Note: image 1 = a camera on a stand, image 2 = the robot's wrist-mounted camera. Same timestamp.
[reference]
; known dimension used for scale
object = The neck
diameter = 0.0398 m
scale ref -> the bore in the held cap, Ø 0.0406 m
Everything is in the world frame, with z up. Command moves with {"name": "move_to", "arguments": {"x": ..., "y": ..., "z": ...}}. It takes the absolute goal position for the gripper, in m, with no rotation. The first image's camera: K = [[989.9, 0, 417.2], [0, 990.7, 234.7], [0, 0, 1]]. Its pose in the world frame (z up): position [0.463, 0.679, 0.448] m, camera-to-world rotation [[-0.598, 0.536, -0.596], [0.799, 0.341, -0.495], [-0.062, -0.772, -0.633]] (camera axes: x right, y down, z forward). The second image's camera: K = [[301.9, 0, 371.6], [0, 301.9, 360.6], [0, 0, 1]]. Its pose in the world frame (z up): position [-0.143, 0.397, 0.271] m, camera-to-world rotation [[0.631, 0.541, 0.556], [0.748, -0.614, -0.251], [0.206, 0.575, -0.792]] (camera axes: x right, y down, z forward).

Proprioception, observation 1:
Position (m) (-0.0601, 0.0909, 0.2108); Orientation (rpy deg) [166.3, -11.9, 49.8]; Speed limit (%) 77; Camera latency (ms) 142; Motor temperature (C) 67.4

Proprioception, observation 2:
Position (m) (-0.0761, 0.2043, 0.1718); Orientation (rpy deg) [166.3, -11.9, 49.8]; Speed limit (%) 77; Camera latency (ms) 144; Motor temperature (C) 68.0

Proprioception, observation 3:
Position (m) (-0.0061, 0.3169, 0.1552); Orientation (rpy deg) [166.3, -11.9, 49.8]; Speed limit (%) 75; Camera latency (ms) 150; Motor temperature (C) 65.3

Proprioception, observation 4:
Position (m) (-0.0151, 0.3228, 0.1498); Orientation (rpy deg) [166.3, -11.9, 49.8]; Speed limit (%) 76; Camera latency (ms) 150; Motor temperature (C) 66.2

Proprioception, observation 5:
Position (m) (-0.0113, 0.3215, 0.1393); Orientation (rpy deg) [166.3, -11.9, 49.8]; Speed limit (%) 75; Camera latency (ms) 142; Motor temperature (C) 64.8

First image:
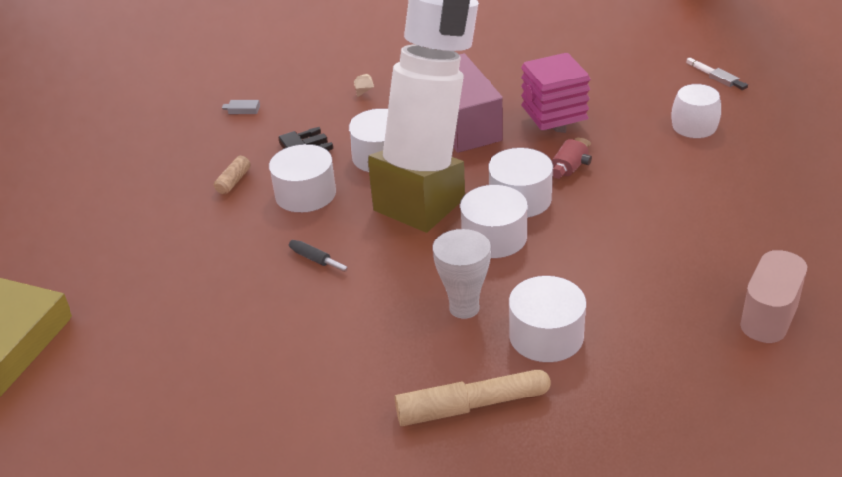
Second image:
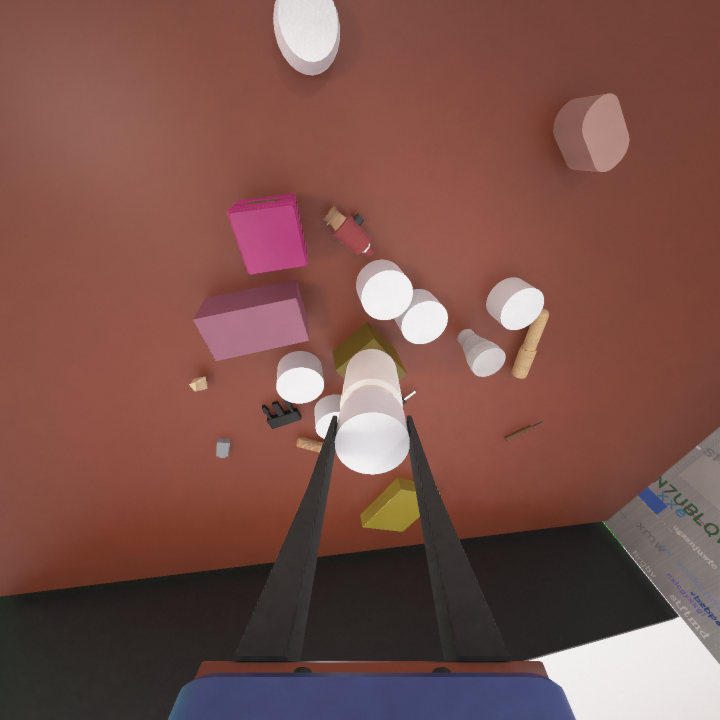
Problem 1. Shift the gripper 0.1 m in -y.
{"name": "move_to", "arguments": {"x": -0.0113, "y": 0.2215, "z": 0.1393}}
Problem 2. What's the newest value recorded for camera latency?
142 ms
